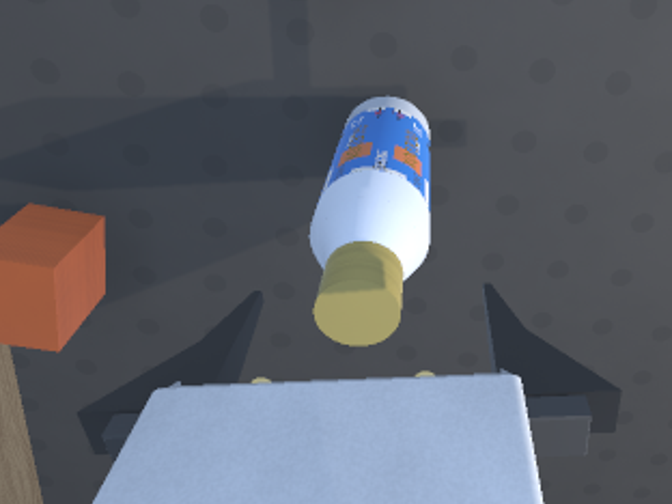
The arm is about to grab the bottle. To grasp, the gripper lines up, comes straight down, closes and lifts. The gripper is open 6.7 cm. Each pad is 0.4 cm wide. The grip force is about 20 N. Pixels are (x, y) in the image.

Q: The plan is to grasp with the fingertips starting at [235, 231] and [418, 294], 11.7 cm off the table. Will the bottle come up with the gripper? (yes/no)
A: yes
